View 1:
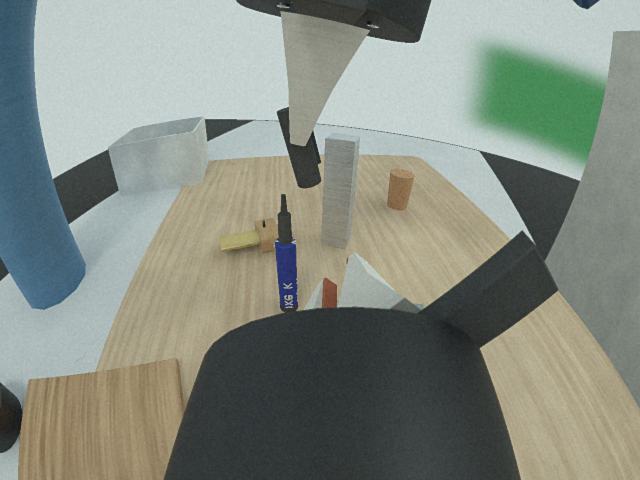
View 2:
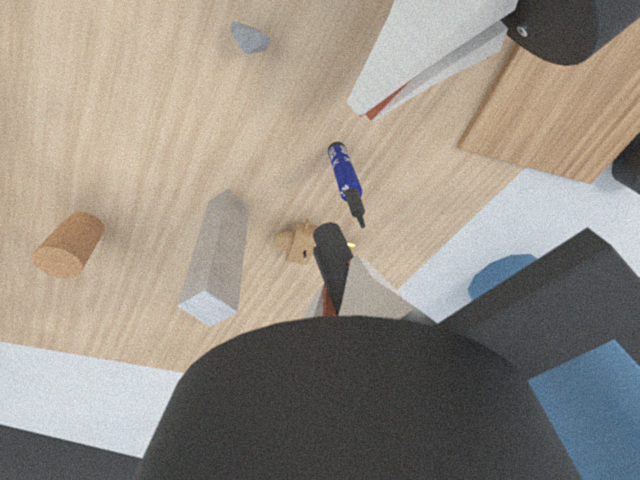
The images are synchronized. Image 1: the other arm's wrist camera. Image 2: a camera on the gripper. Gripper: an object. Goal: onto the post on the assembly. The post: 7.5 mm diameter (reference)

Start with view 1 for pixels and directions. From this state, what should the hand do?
Tilt the object's tail end 15° right, pivoting on its leading end. Shift the object 13.3 mm left and 10.1 mm closer to the camera. Then slide it straight on.
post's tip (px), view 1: [283, 194]
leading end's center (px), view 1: [309, 182]
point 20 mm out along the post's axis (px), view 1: [282, 156]
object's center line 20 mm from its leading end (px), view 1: [299, 147]
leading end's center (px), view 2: [326, 232]
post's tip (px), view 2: [363, 226]
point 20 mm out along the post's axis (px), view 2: [373, 256]
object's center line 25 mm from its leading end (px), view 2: [346, 277]
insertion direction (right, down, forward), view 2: [-0.11, -0.64, 0.76]
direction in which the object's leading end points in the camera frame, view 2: [-0.30, -0.72, 0.62]
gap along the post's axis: 1.7 mm
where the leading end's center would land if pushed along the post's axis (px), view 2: [325, 229]
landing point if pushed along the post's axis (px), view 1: [309, 185]
